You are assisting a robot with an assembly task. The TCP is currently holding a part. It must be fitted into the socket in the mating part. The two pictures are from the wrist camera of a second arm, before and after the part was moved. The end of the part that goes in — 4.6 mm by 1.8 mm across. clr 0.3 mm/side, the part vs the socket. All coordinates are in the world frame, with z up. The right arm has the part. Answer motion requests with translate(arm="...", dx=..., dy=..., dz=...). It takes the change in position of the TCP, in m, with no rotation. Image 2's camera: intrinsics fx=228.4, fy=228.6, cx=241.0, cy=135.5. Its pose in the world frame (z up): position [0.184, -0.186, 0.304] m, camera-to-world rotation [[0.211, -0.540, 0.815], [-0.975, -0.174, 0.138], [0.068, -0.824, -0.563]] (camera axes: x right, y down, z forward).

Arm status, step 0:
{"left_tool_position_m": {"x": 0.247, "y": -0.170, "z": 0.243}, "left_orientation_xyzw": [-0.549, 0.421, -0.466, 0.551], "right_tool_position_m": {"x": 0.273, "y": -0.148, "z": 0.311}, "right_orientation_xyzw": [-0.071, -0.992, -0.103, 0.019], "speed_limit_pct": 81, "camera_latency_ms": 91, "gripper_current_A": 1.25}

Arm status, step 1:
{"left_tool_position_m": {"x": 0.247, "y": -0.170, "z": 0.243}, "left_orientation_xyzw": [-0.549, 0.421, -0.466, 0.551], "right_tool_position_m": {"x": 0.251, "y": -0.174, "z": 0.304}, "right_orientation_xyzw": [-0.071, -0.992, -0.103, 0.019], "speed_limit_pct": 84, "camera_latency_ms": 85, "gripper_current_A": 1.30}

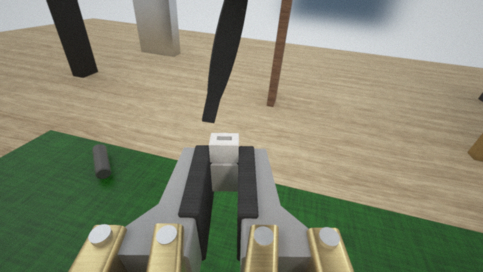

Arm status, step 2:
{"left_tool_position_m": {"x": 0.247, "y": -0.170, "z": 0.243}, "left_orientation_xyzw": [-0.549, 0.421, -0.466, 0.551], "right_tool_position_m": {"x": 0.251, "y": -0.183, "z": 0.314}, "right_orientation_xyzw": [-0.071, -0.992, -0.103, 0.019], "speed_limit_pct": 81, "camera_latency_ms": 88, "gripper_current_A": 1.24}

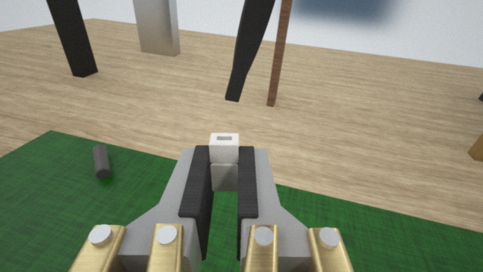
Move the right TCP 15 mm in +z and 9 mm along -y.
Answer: translate(arm="right", dx=0.000, dy=-0.009, dz=0.015)
